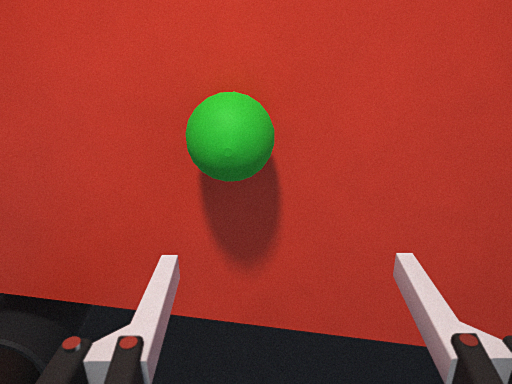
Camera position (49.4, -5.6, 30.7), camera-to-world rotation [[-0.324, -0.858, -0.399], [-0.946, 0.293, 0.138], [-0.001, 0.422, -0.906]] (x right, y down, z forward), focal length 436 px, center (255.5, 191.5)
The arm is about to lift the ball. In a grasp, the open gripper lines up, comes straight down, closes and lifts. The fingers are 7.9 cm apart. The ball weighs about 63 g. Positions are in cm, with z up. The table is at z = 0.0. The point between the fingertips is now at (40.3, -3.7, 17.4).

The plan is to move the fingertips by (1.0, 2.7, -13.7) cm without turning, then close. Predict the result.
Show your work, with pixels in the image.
Open fingertips: (168, 144) and (289, 143)
Their height above the table: 3.7 cm
Way in: clear.
The fingers overlap it by 2.2 cm from their tips.
Width at the pads: 5.5 cm
Once gripped, the pads press on it about 10° from head-on.
Weight: about 63 g
Center of mass: (230, 137), 0.2 cm horizontally from the middle of where it's gripped
The pads can hold that.
Answer: It's held firmly, and lifts cleanly.
